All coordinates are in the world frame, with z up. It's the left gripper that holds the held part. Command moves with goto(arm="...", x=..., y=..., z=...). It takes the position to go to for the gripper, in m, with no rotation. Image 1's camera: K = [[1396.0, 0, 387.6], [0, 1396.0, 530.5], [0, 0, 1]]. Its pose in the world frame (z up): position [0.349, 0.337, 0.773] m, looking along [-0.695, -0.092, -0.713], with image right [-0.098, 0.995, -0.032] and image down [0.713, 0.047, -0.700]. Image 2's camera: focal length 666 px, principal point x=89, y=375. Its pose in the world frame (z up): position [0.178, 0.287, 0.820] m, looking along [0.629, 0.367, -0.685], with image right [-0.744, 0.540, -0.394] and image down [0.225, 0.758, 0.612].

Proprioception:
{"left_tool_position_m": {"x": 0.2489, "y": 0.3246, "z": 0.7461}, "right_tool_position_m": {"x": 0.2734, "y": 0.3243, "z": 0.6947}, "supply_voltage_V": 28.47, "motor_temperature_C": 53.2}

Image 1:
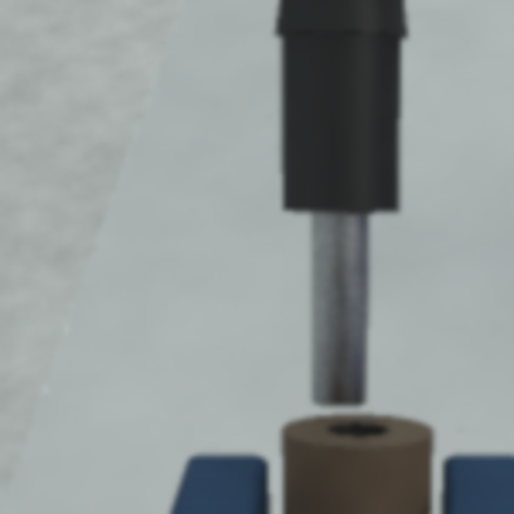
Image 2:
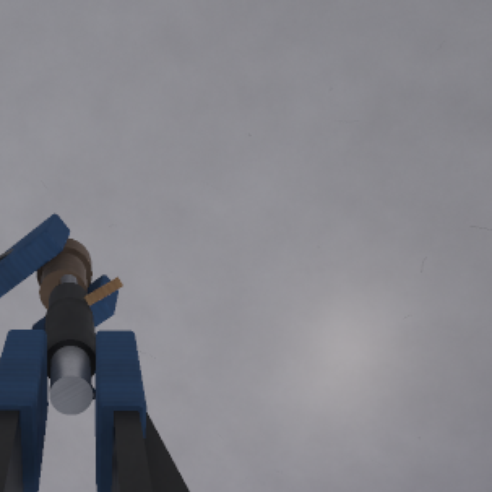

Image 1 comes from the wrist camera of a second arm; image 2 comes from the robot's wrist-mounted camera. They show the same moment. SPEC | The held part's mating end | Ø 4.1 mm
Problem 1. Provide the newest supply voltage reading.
28.47 V

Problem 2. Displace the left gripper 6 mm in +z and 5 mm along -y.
goto(arm="left", x=0.2489, y=0.3196, z=0.7521)

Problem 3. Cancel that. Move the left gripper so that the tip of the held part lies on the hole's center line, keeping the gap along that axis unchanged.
goto(arm="left", x=0.2512, y=0.3263, z=0.7474)
